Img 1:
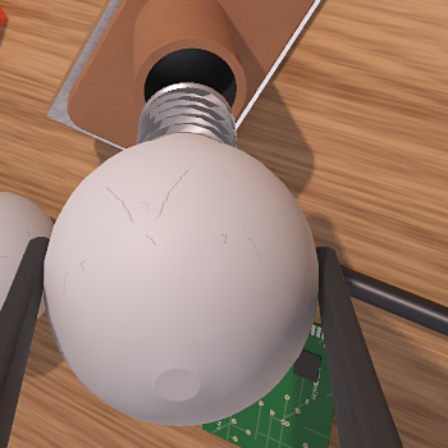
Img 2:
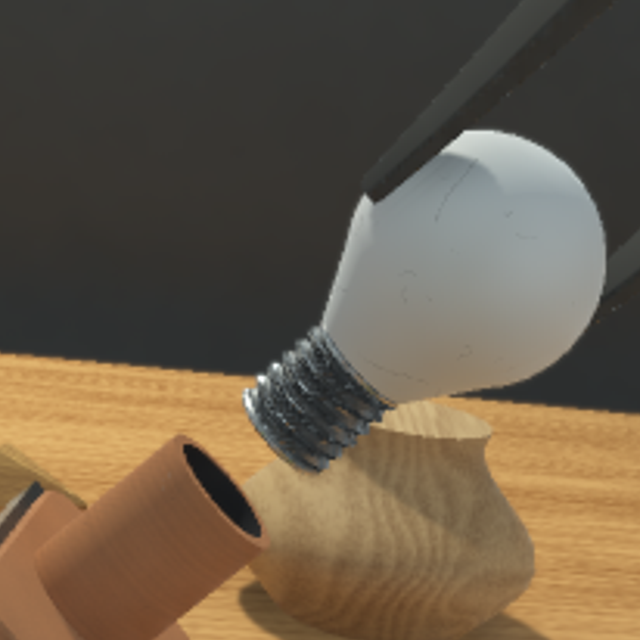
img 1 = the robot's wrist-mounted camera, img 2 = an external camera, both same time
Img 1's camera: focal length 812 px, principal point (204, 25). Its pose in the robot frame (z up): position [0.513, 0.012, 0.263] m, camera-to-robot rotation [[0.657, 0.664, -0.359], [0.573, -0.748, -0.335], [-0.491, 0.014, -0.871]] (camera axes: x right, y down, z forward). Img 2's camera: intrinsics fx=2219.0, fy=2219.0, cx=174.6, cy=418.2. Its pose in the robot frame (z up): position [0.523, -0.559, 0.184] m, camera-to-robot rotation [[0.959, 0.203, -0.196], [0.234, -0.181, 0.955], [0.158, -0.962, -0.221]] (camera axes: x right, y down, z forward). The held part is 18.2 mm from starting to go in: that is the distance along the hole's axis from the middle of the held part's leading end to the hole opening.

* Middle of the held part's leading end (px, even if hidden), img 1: (187, 121)
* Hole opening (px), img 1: (190, 90)
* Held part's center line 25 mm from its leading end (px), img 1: (185, 176)
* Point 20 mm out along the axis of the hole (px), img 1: (195, 124)
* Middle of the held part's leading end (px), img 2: (279, 435)
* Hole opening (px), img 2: (222, 490)
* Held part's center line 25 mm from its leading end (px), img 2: (360, 362)
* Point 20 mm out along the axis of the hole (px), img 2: (290, 435)
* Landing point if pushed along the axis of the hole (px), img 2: (217, 485)
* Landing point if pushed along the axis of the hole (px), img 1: (183, 91)
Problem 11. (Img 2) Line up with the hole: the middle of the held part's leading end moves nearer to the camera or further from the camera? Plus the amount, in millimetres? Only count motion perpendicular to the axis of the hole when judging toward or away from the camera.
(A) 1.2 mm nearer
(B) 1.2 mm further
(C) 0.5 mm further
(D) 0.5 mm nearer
B
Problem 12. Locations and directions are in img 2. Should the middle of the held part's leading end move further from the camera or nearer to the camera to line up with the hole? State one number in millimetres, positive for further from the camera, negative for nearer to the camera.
1.2
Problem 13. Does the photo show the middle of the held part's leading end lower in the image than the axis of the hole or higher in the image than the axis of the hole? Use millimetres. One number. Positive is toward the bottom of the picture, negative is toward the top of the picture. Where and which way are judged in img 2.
-1.6
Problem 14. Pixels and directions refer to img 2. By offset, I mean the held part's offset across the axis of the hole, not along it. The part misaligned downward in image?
No
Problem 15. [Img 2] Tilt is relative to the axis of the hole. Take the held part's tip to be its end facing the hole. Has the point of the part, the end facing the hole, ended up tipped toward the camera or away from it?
Away from it
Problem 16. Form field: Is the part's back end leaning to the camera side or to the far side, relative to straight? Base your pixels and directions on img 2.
The back end leans 5° to the camera side.
